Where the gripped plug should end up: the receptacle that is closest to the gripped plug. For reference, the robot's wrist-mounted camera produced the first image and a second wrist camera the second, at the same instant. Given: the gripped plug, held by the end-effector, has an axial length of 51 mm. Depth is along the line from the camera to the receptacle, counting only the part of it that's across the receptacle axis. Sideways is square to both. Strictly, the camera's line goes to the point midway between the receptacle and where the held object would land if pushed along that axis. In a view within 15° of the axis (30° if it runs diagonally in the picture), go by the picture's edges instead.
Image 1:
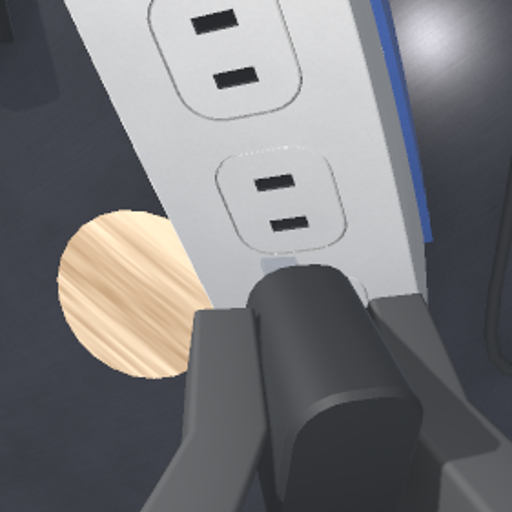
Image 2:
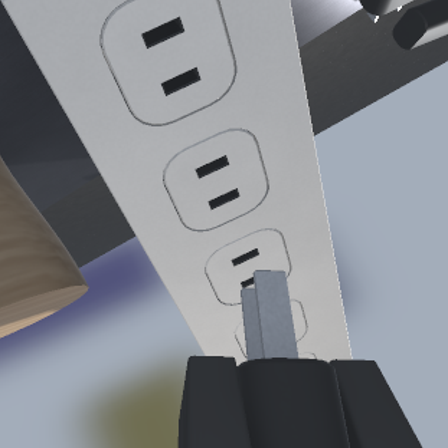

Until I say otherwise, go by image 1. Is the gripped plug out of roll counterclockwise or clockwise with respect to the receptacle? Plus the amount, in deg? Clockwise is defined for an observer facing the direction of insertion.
Clockwise, 20 deg

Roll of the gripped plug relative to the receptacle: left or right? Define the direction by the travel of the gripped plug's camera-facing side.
Right

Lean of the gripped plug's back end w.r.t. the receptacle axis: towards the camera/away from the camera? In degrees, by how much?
Towards, 22 deg

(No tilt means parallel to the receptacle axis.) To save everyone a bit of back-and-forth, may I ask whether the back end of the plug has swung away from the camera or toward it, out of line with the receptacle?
Toward

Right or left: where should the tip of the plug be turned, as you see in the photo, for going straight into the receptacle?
right

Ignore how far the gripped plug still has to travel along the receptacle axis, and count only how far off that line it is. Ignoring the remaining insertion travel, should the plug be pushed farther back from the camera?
Yes.

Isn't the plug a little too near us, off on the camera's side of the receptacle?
Yes
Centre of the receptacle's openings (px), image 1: (282, 204)
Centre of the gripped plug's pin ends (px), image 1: (274, 289)
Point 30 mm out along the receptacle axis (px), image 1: (265, 311)
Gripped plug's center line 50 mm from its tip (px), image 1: (345, 477)
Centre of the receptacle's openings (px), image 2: (218, 183)
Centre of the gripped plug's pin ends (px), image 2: (261, 280)
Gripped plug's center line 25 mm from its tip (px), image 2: (278, 415)
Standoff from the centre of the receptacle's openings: 27.4 mm
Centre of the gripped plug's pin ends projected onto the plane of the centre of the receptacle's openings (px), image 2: (213, 195)
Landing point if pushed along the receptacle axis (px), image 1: (288, 191)

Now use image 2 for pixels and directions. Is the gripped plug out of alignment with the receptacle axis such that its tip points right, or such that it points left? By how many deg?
Right, 23 deg
